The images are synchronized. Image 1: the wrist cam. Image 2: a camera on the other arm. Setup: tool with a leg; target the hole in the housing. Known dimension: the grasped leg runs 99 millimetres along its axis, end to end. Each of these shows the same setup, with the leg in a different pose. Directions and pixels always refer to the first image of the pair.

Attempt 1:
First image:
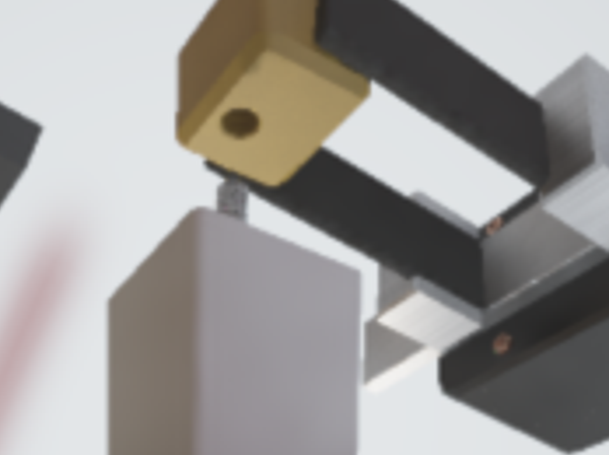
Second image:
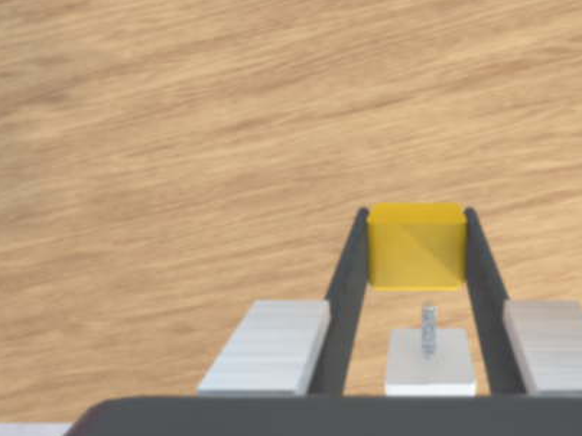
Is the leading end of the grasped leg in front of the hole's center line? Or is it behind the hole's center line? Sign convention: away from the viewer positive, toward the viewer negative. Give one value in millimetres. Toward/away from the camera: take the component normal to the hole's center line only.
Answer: +1

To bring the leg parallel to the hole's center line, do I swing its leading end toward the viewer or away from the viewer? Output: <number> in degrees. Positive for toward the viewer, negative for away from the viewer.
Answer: 0.0

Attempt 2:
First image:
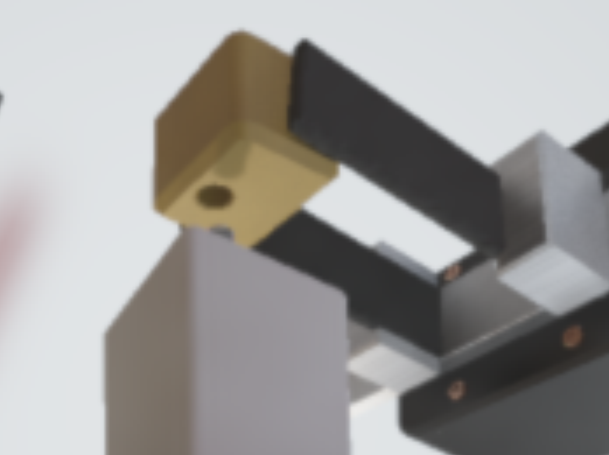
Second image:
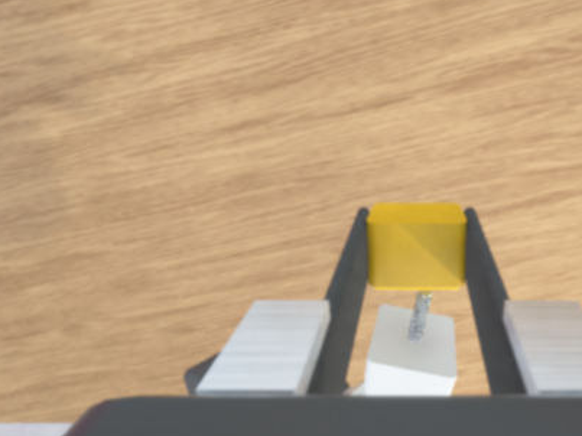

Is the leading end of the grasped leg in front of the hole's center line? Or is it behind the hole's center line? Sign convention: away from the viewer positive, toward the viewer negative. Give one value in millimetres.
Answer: +1

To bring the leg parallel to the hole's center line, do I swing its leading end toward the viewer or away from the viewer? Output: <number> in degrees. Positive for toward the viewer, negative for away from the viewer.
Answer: +12.6

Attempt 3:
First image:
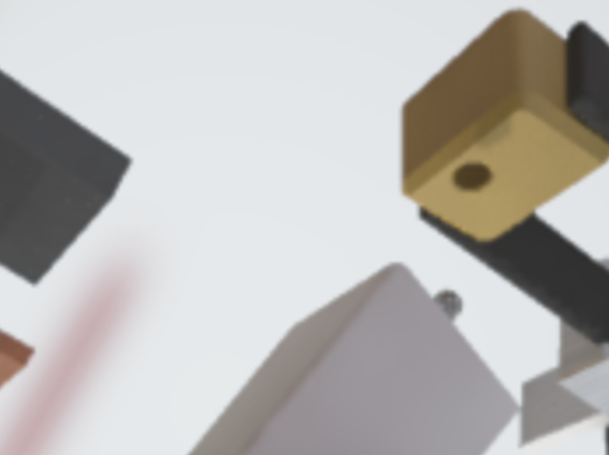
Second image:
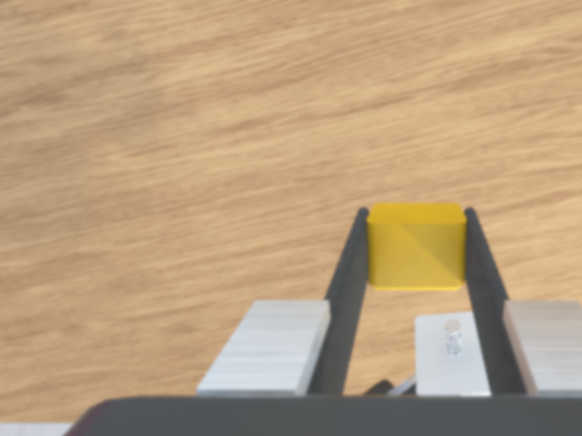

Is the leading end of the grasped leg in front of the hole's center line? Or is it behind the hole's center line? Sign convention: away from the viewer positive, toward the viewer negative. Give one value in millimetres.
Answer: +11

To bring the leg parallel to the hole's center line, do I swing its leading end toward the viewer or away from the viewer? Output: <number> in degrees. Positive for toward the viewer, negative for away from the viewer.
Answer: +19.5

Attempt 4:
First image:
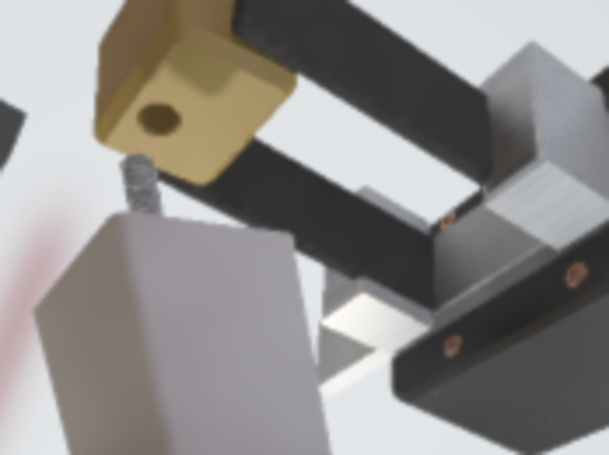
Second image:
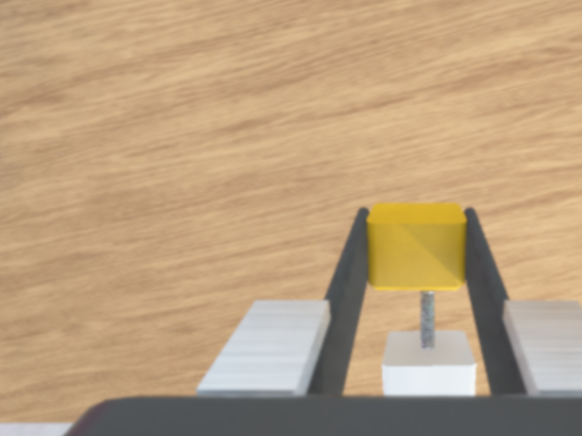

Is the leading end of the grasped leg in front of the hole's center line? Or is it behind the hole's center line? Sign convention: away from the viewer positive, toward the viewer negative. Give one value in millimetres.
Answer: 0

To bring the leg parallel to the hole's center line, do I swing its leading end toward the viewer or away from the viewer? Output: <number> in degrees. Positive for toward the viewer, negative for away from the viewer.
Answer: -6.5
